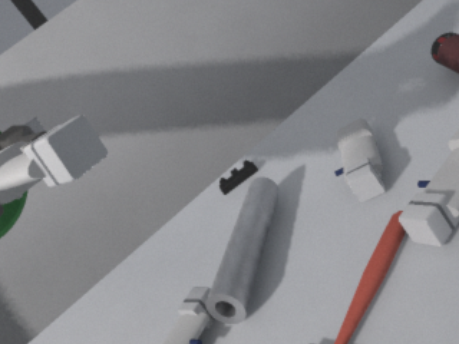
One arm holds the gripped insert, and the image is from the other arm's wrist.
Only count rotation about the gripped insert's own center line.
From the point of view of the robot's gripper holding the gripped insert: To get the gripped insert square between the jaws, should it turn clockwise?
yes

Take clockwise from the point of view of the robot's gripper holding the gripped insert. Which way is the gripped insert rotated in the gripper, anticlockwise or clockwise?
anticlockwise
